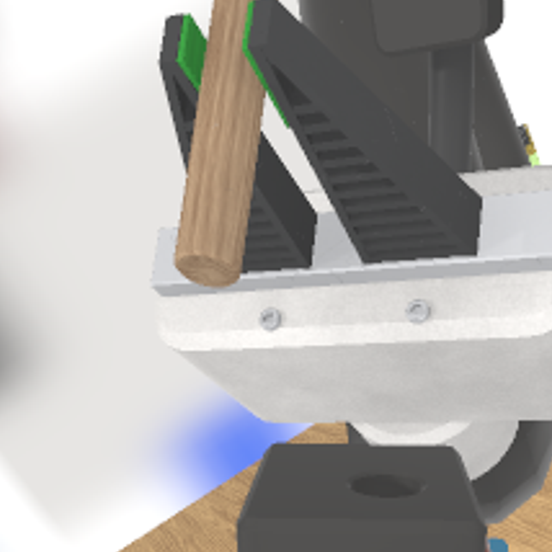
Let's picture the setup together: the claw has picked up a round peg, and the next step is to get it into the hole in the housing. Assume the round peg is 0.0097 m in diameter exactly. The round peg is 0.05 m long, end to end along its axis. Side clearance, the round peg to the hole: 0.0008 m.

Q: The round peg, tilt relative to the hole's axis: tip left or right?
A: Left
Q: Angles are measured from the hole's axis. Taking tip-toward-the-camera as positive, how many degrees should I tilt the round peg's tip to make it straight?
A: -34 degrees
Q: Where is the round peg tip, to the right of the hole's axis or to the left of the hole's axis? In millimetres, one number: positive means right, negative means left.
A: -26.2
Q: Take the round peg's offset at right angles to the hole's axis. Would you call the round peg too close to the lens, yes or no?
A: No
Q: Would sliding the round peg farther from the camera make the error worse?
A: Yes
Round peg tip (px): (206, 272)
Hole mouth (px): (386, 483)
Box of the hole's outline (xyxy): [350, 471, 423, 496]
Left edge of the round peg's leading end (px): (176, 267)
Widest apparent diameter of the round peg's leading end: 61 px
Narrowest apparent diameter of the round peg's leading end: 29 px
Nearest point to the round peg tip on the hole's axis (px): (391, 283)
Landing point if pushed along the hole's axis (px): (220, 460)
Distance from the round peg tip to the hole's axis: 29.0 mm
